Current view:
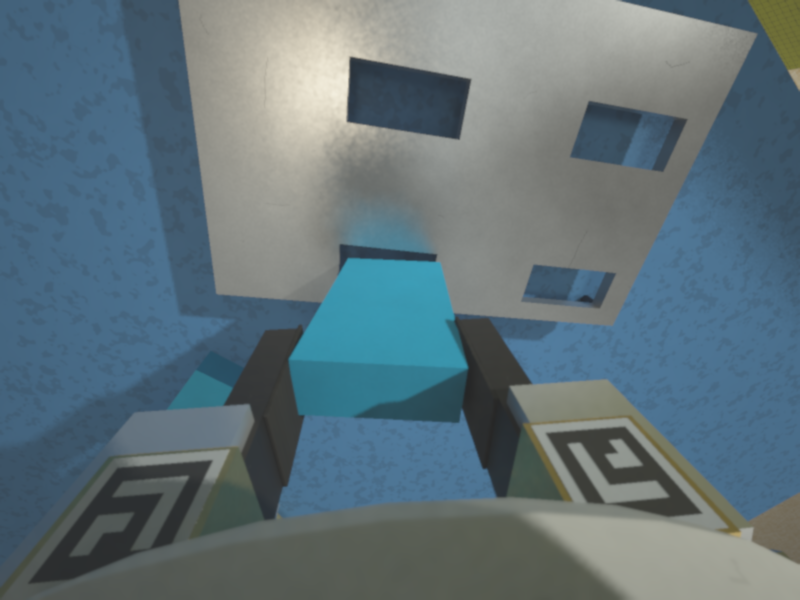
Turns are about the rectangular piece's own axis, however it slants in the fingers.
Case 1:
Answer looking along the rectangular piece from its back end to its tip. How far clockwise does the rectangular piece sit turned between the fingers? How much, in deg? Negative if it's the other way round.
3
